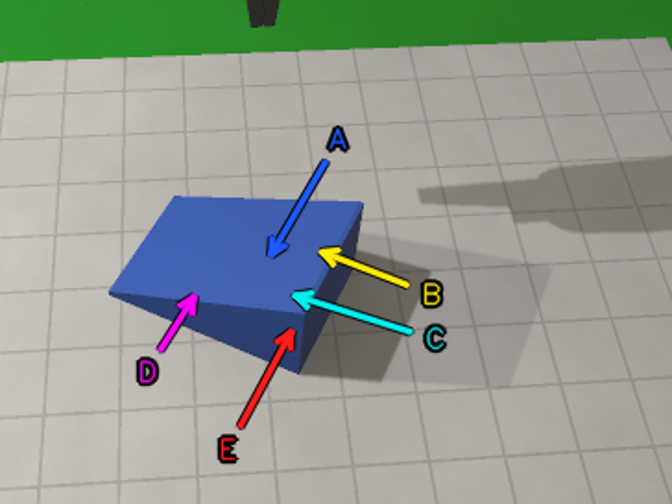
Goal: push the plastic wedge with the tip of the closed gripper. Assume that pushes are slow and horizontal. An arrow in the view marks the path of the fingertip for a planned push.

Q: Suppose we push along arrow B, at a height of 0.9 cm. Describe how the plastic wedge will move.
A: It slides, and turns counterclockwise by about 20° (seen from above).
